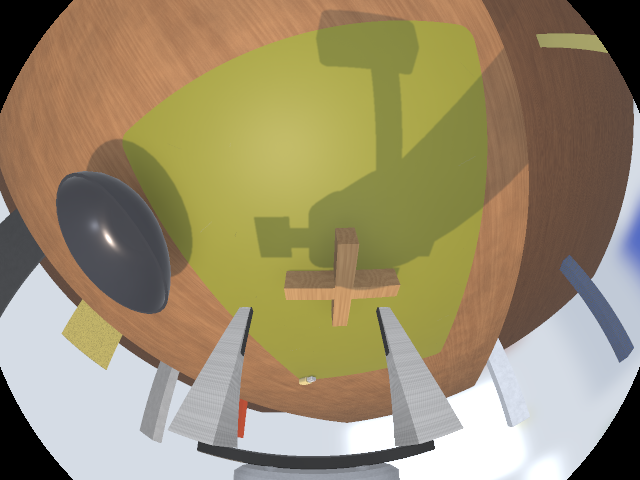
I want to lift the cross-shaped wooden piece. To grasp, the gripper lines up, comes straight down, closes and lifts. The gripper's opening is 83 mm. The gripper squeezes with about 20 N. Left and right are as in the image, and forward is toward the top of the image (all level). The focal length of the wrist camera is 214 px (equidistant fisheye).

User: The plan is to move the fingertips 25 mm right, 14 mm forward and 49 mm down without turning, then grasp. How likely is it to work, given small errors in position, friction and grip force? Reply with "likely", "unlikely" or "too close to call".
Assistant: likely

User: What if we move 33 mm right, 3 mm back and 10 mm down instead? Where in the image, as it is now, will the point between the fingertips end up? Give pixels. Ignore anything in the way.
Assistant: (361, 300)

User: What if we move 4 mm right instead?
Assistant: (320, 311)

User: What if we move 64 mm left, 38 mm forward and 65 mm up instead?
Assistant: (158, 370)

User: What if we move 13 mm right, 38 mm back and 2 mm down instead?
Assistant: (331, 335)
